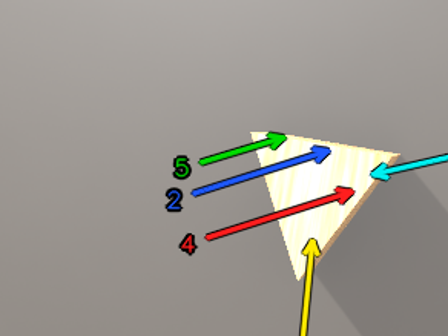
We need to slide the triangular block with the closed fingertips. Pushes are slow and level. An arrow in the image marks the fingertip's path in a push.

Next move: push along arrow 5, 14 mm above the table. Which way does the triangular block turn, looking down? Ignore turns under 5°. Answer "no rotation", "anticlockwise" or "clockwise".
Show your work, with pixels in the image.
The push goes from (201, 162) to (283, 137).
In the image, it goes mostly right.
The center of mass is at (320, 187).
The push's line passes above the center of mass.
Pushing right, above the center of mass, turns it clockwise.
Answer: clockwise
